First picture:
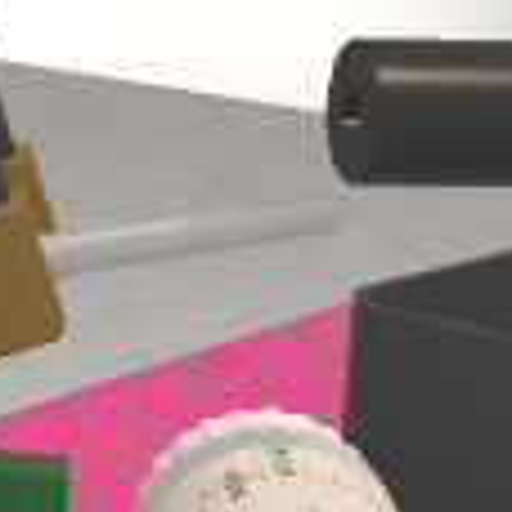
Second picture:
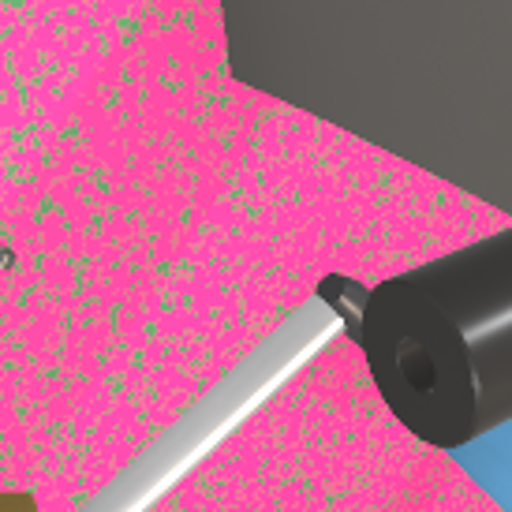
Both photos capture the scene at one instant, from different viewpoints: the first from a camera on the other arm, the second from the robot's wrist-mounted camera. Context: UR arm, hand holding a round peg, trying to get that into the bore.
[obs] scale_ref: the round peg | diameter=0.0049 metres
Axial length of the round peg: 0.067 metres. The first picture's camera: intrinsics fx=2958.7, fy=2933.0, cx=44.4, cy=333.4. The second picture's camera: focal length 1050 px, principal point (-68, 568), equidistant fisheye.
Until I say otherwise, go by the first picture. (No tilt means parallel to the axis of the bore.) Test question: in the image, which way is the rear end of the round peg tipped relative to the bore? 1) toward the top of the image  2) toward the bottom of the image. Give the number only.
2
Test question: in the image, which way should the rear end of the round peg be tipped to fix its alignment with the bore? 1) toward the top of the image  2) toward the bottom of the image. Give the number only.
1
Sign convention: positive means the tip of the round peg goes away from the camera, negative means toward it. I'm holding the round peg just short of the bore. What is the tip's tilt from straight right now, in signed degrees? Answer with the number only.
25.4
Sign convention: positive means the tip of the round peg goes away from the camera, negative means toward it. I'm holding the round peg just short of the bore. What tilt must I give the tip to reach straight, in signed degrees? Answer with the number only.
-25.4
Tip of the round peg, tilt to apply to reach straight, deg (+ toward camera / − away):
25.4°
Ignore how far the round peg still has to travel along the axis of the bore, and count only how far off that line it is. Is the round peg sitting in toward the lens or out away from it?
out
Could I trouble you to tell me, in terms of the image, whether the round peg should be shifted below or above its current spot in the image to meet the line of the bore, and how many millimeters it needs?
Above, 11.7 mm
